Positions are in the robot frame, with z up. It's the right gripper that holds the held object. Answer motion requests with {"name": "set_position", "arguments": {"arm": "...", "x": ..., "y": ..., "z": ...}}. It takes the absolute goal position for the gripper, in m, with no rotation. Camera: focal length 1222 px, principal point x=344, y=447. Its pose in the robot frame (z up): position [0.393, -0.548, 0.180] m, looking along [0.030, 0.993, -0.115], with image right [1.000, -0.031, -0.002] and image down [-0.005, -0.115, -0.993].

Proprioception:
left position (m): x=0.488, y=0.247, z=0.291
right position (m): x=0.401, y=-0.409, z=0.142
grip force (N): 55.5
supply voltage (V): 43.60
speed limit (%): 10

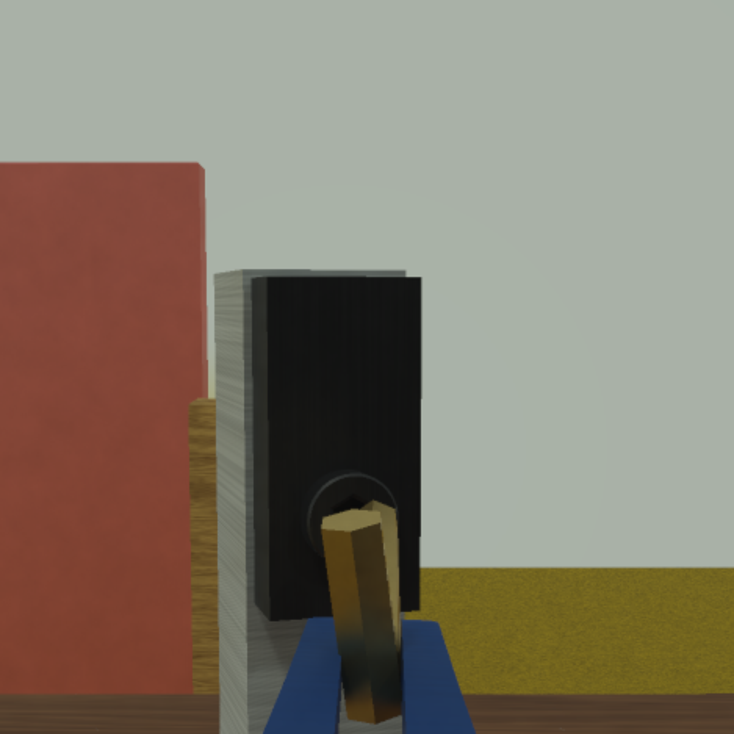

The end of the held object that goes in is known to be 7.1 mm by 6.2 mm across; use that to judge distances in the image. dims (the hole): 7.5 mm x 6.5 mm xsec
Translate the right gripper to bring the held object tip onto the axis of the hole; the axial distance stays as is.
{"name": "set_position", "arguments": {"arm": "right", "x": 0.401, "y": -0.409, "z": 0.140}}
